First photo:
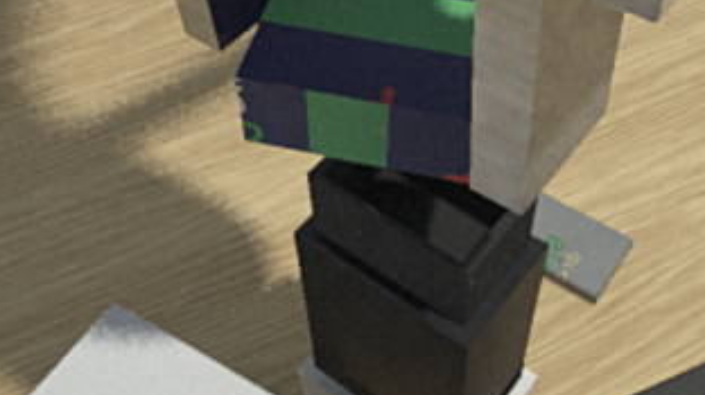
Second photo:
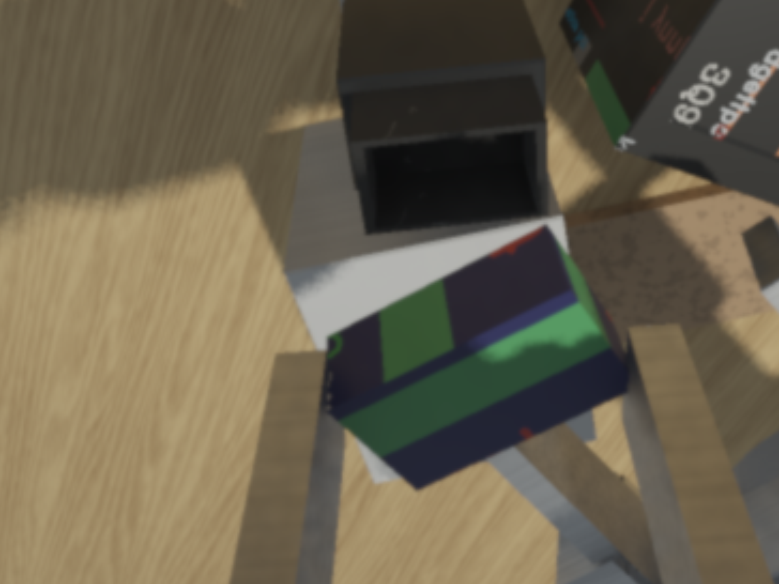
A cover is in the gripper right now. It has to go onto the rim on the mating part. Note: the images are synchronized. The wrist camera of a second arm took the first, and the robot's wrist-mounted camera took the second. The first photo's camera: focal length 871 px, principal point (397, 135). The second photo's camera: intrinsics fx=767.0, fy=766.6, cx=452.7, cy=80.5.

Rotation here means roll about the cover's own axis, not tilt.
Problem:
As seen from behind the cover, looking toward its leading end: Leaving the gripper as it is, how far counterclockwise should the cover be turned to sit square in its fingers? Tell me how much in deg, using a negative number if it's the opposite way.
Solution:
-25.4

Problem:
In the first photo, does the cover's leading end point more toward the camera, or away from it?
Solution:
away
